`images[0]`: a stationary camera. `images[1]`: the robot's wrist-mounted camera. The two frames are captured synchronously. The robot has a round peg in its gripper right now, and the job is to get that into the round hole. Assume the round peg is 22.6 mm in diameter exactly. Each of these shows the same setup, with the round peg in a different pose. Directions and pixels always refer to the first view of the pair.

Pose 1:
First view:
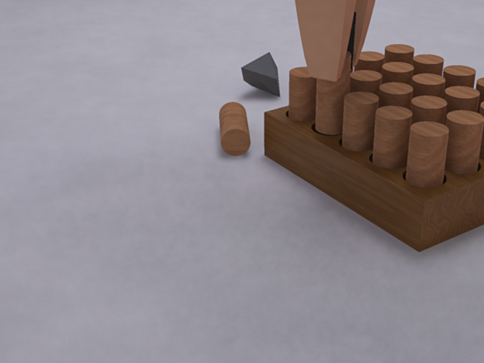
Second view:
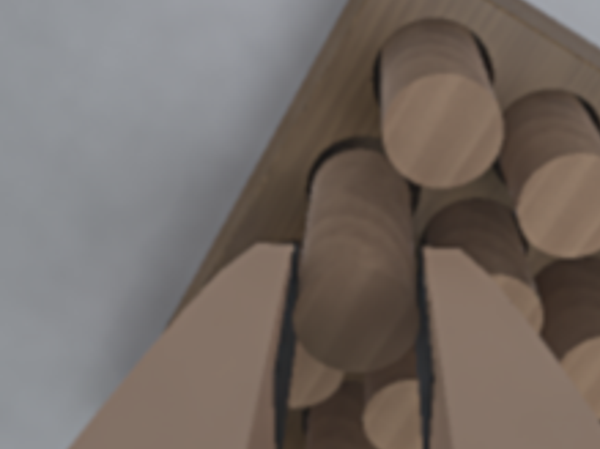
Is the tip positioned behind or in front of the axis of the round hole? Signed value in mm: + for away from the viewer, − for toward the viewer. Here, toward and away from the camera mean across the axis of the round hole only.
-1.1
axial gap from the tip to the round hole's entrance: 0.2 mm

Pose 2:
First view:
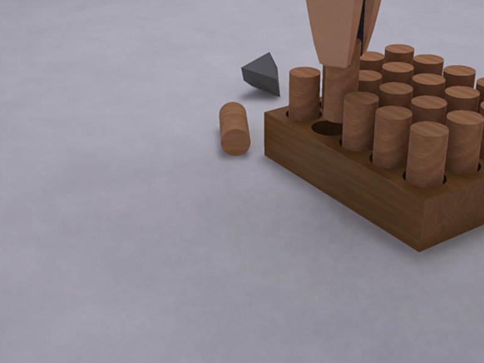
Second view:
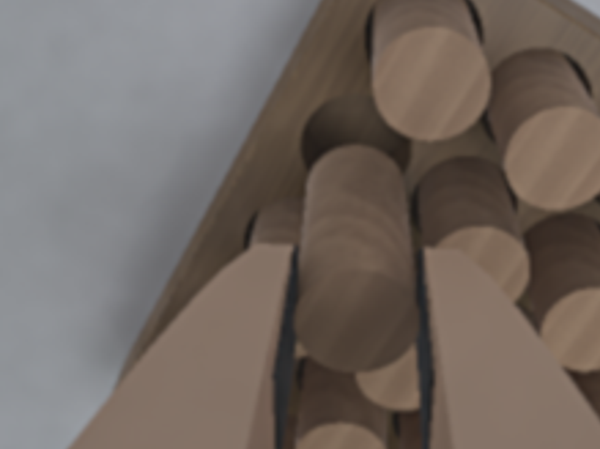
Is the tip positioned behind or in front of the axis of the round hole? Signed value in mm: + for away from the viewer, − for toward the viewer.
-2.3
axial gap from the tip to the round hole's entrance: 9.6 mm

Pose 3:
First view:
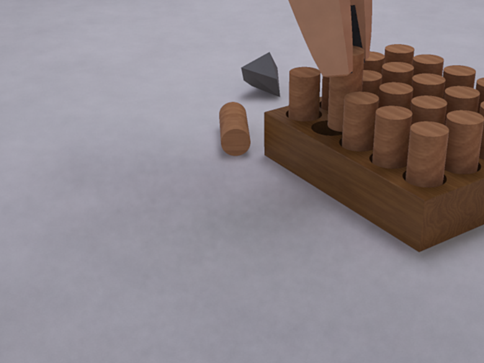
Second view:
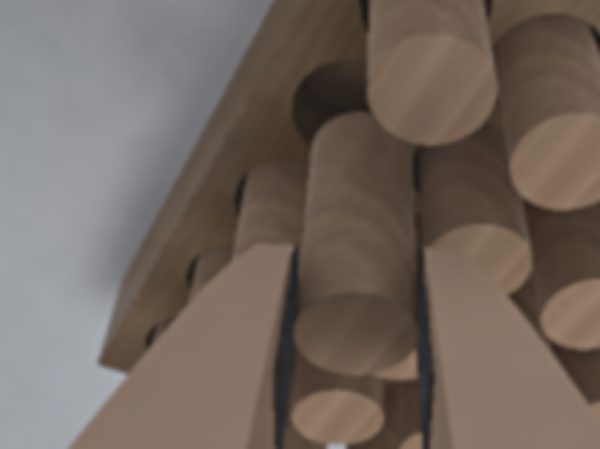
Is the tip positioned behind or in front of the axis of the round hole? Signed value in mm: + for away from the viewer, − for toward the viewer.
-1.2
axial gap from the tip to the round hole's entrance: 2.9 mm
